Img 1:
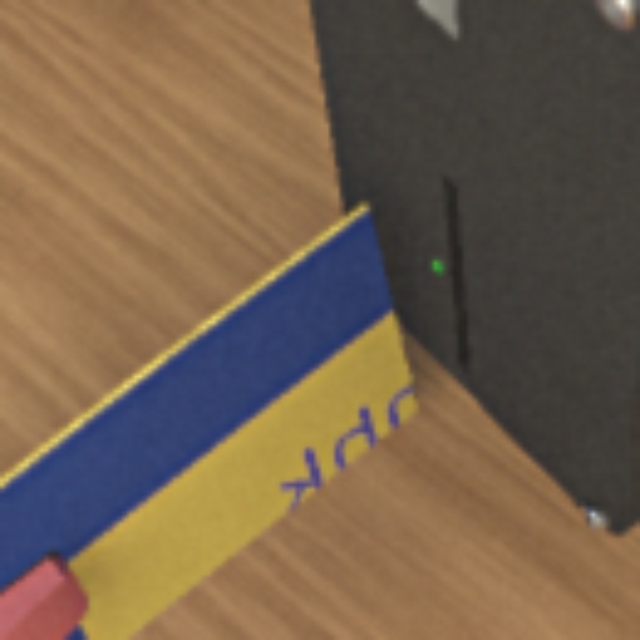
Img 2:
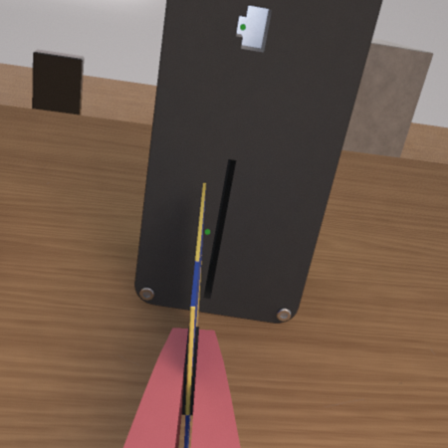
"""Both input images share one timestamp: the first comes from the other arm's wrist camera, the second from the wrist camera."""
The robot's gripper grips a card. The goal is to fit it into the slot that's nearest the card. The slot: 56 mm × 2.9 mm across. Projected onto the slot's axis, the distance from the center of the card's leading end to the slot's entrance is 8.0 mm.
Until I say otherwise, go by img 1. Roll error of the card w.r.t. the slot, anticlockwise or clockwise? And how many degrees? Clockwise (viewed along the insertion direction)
anticlockwise, 6°
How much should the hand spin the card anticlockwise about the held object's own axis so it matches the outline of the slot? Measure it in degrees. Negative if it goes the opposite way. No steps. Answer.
-6
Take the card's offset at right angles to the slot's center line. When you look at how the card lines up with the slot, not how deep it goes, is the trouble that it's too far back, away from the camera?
Yes
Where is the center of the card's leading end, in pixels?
(394, 313)
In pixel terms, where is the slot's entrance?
(458, 285)
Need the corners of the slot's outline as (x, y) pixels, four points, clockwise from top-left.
(443, 174), (457, 188), (471, 380), (459, 368)
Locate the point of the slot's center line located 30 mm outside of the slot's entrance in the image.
(296, 409)
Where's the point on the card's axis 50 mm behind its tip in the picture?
(125, 521)
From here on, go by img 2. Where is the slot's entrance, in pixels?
(218, 233)
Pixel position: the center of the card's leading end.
(200, 254)
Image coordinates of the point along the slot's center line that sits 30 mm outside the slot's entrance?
(218, 268)
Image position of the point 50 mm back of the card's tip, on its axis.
(194, 326)
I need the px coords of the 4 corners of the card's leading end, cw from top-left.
(203, 186), (205, 187), (198, 315), (196, 315)
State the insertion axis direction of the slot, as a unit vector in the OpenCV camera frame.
[0.04, -0.46, 0.88]
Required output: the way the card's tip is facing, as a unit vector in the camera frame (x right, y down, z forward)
[0.04, -0.46, 0.88]
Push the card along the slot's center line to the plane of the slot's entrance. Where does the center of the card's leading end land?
(201, 246)
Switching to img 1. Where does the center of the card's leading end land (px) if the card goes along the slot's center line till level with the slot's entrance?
(435, 281)
